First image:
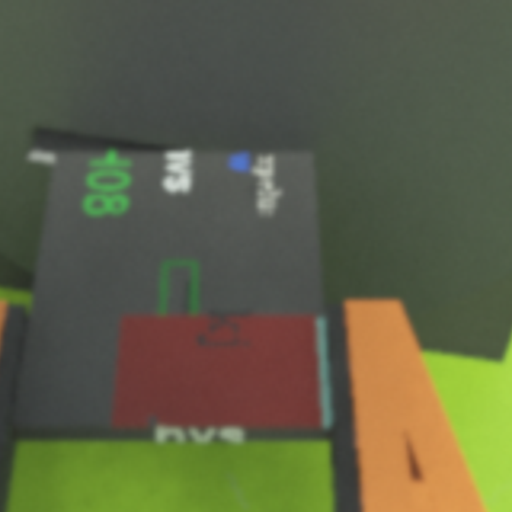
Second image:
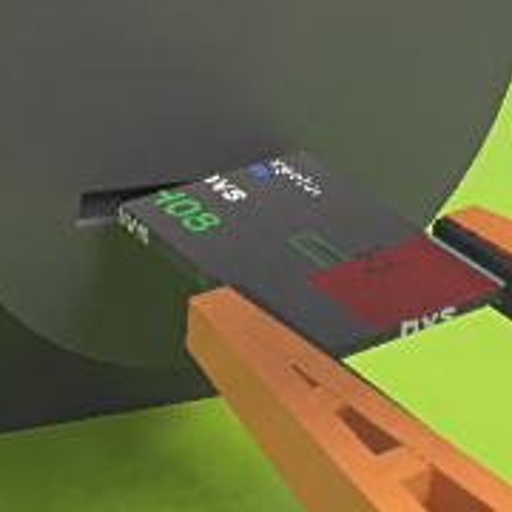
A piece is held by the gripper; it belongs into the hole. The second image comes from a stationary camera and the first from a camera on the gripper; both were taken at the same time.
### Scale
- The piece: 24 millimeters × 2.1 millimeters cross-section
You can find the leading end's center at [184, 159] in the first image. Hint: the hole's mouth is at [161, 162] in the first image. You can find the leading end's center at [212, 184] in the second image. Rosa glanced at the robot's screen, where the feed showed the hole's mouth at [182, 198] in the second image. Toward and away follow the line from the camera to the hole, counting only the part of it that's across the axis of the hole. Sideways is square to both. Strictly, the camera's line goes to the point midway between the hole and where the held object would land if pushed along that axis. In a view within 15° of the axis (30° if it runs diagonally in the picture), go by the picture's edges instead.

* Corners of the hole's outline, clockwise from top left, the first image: [33, 130], [292, 170], [287, 193], [31, 154]
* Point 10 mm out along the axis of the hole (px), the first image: [149, 232]
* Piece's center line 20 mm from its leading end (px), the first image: [177, 317]
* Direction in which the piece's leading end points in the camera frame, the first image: [0.00, -0.60, 0.80]
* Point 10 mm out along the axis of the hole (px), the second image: [233, 238]
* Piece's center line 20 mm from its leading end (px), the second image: [330, 269]
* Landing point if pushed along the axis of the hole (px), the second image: [202, 177]
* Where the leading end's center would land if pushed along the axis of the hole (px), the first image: [186, 147]
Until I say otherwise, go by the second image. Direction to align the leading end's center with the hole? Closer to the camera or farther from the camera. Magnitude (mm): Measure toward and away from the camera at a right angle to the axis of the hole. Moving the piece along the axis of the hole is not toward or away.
0 mm
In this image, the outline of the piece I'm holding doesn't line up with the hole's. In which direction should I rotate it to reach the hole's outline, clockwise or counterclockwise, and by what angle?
Clockwise, 8°.
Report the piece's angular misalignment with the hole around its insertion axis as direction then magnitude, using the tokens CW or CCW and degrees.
CCW 8
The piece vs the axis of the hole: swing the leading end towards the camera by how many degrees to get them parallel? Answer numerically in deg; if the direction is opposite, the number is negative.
-4
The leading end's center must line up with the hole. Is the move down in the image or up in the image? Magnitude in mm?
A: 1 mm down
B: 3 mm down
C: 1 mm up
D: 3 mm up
B
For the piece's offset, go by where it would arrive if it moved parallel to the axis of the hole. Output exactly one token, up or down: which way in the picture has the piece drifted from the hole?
up
